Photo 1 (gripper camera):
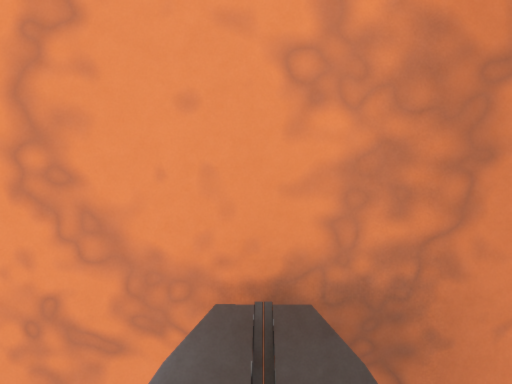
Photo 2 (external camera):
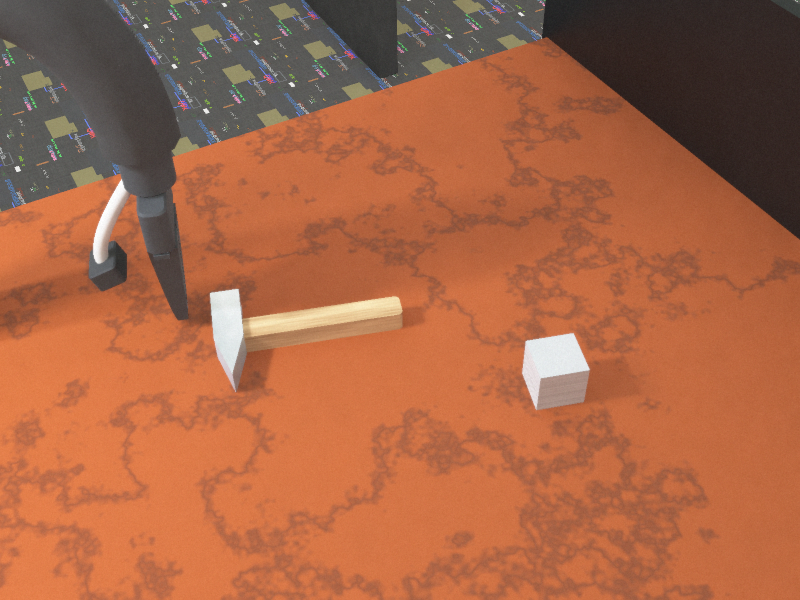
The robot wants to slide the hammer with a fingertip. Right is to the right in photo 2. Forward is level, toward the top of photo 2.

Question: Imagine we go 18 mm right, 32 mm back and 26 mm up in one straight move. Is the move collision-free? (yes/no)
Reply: yes
